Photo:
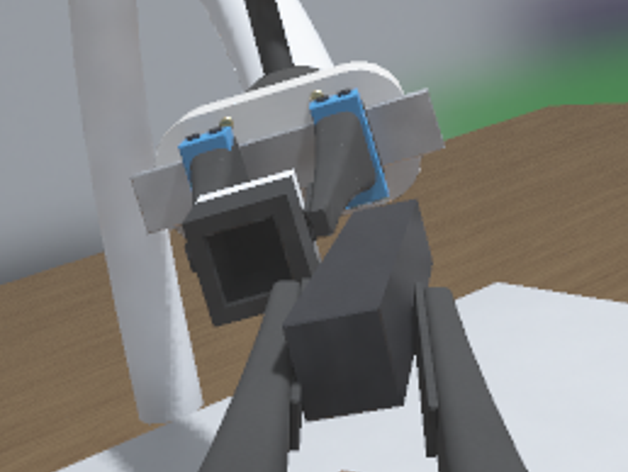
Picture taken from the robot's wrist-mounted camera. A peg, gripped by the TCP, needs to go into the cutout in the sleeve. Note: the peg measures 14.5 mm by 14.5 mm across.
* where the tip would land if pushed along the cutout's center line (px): (391, 224)
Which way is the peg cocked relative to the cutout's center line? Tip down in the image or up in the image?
down
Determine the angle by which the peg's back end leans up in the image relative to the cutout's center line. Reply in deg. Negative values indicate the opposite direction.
2
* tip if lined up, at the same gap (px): (244, 274)
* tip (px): (392, 236)
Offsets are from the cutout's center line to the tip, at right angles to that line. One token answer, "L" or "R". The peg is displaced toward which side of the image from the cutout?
R
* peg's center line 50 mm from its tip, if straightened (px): (403, 306)
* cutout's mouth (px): (249, 261)
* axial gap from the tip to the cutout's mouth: 11.2 mm
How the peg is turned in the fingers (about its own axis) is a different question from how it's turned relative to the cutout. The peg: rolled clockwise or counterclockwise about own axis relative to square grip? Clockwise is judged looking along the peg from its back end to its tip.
counterclockwise
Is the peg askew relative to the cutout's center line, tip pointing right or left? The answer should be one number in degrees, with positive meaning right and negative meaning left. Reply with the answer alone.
7
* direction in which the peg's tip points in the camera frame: [0.20, -0.04, 0.98]
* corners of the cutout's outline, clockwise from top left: (205, 237), (273, 218), (293, 285), (226, 304)
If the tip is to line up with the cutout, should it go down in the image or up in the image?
down
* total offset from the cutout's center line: 33.9 mm
